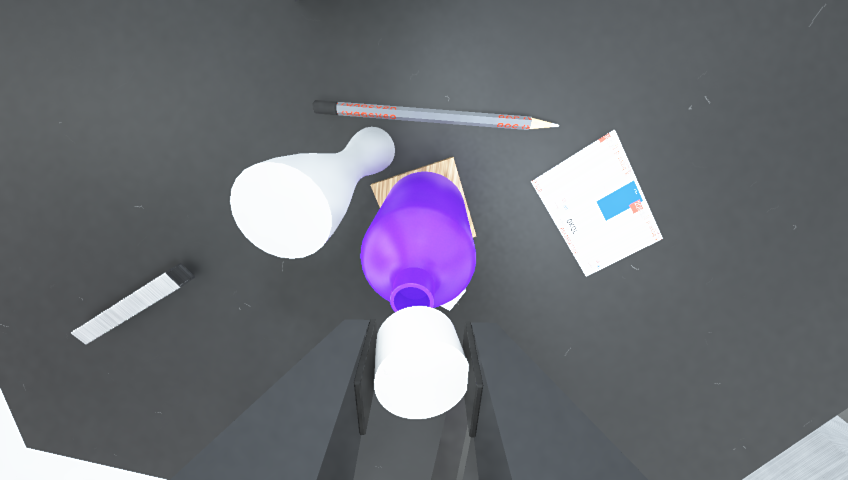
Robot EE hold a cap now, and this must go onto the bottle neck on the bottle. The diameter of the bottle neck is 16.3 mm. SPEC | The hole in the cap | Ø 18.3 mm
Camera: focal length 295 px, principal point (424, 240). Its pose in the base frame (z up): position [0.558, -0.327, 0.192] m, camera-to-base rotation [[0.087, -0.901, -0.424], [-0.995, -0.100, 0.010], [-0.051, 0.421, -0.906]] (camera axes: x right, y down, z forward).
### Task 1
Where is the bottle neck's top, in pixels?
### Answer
(411, 302)
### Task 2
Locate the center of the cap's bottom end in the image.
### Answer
(416, 341)
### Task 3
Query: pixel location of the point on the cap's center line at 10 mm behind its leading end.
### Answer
(420, 366)
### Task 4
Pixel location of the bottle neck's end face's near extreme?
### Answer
(414, 283)
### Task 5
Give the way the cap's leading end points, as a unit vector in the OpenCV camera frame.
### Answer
[-0.13, -0.30, 0.94]
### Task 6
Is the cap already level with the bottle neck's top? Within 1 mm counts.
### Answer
No
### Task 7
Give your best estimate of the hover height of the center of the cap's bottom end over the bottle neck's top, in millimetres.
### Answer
26 mm
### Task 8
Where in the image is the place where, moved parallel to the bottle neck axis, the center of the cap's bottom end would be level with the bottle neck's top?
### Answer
(421, 288)
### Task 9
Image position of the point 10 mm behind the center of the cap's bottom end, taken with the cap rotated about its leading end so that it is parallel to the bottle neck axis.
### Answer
(413, 370)
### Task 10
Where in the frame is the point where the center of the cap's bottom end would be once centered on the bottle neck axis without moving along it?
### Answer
(403, 356)
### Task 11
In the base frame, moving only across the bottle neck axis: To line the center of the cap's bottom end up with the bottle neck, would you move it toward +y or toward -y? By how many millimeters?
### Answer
+y, 3 mm
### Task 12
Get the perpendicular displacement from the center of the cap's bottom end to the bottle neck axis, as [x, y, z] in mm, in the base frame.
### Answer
[-6.3, 3.1, 0.0]
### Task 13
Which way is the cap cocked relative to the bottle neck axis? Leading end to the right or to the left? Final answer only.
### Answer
Left
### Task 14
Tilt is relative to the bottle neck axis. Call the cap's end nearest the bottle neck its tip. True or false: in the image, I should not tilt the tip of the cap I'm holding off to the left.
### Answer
True
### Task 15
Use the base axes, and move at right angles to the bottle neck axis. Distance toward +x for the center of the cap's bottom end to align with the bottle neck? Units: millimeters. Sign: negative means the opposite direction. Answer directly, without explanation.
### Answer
-6
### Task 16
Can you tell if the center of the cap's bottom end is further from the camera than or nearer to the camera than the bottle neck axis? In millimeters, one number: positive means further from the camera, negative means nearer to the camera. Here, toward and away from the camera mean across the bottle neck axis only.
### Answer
-6
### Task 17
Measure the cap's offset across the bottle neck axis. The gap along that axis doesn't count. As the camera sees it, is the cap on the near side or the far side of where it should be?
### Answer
the near side
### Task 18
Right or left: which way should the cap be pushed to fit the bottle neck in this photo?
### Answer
It should be pushed to the left.
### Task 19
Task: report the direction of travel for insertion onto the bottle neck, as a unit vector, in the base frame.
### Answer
[0.00, 0.00, -1.00]
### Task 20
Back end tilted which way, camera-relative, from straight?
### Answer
Toward the camera.
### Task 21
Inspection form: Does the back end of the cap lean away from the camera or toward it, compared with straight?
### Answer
The back end leans 8° toward the camera.
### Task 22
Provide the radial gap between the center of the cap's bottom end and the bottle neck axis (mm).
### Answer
7 mm
